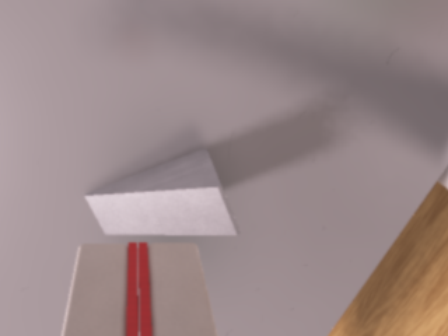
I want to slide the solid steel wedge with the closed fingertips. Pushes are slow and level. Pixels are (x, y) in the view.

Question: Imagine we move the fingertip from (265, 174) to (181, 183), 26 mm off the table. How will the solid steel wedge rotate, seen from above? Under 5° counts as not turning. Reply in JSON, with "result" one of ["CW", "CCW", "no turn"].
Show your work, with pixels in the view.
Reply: In the view, it goes mostly left.
The center of mass is at (173, 198). Projected to the push's height, it's at (175, 207).
The push's line passes above the center of mass.
Pushing left, above the center of mass, turns it counterclockwise.
Answer: {"result": "CCW"}
